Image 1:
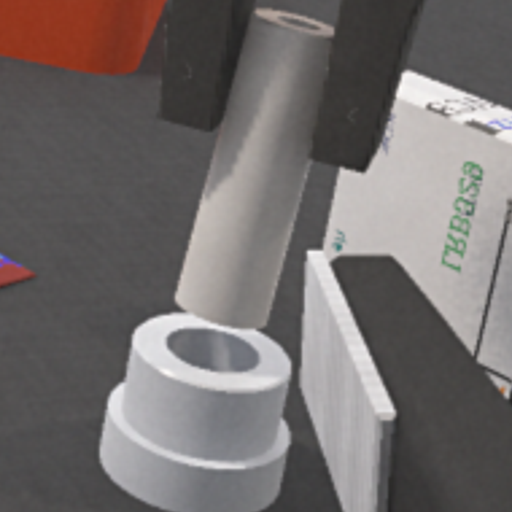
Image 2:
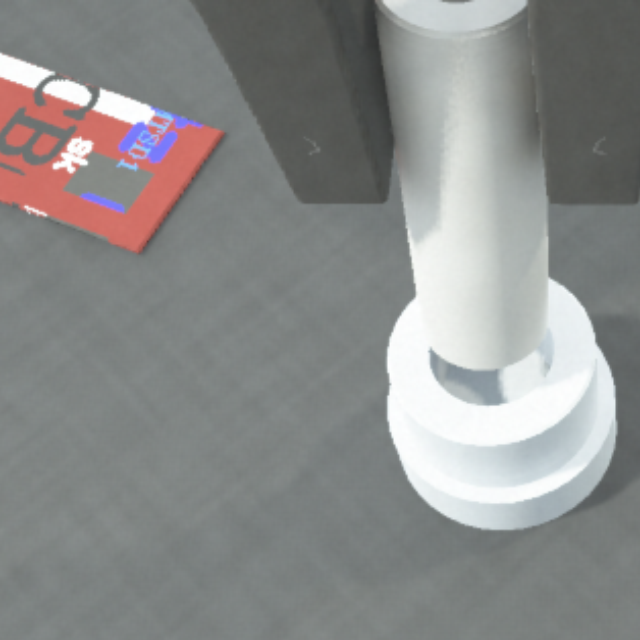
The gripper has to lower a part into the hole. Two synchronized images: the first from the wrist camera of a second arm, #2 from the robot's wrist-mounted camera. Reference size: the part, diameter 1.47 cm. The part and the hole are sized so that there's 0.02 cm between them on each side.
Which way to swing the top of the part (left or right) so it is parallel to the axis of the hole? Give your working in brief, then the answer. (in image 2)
Bottom at (485, 318)
30 mm back along its center line: (469, 124)
If it were straight, that would be at (450, 145)
The difference has a component of 22.5 px right
At about 10.5 px/mm, that's 22.5 / 10.5 = 2.1 mm
Its top leans asin(2.1 / 30) = 4° that way, so its bottom points left
So: left

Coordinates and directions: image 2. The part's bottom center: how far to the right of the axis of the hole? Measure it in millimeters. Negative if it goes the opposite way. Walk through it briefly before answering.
Bottom at (485, 318), hole at (491, 350)
Gap along the axis ≈ 6.8 mm
Pushed straight in, it lands at (491, 349)
Its miss has a component of 0.5 px right
Scale that way ≈ 8.36 px/mm
Offset = 0.5 / 8.36 = 0.1 mm
So: 0.1

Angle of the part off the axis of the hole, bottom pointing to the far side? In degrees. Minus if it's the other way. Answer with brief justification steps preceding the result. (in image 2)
Bottom at (485, 318)
30 mm back along its center line: (469, 124)
If it were straight, that would be at (450, 145)
The difference has a component of 19.0 px to the far side
At about 8.2 px/mm, that's 19.0 / 8.2 = 2.3 mm
Its top leans asin(2.3 / 30) = 4° that way, so its bottom points to the near side
So: -4
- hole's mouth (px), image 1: (212, 349)
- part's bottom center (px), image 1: (221, 309)
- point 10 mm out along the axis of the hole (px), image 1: (224, 290)
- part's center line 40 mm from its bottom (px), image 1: (287, 65)
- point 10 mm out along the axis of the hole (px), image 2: (482, 304)
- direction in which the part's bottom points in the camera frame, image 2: [-0.02, 0.51, 0.86]
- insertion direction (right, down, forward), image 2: [0.03, 0.43, 0.90]
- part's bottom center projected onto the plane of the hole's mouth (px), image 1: (213, 349)
